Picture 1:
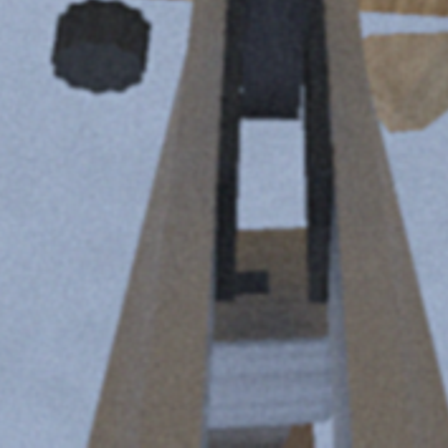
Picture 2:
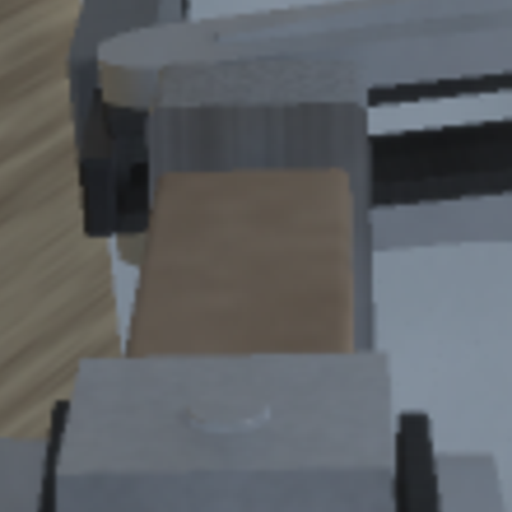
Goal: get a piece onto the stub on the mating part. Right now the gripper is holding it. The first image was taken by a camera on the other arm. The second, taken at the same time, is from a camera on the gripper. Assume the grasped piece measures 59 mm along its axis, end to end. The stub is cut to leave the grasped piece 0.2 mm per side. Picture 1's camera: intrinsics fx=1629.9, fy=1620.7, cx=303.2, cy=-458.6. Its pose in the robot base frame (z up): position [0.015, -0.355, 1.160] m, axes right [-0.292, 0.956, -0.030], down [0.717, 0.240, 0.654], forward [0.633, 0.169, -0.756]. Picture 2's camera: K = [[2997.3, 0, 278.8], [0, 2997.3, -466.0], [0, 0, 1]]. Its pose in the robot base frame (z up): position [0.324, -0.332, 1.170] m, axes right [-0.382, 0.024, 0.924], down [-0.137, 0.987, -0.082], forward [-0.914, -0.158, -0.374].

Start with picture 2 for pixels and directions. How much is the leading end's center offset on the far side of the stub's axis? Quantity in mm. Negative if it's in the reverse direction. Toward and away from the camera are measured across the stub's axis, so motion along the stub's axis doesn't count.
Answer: -4.9
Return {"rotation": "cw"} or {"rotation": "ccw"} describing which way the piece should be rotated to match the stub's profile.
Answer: {"rotation": "ccw"}
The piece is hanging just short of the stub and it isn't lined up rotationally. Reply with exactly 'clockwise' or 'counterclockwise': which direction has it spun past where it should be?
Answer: clockwise
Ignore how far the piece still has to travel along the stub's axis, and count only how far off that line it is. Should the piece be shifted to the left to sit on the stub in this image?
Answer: Yes
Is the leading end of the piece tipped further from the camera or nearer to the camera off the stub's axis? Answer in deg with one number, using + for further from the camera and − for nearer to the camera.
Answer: -0.9
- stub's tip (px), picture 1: [270, 116]
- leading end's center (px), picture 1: [236, 283]
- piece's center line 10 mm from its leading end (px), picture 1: [236, 370]
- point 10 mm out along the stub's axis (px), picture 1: [268, 204]
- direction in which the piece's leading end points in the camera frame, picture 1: [0.02, -0.93, -0.36]
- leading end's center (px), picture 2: [265, 186]
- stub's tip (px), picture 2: [98, 200]
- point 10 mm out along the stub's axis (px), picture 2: [87, 252]
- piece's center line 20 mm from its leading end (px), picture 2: [255, 304]
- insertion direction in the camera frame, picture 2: [0.00, -0.10, 1.00]
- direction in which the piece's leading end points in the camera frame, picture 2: [0.02, -0.11, 0.99]
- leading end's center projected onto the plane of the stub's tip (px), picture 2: [266, 145]
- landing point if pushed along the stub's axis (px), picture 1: [238, 204]
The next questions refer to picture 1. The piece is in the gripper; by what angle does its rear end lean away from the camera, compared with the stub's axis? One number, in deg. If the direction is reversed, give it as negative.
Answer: 1.0
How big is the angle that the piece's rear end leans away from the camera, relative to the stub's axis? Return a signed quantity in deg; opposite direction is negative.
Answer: 1.0
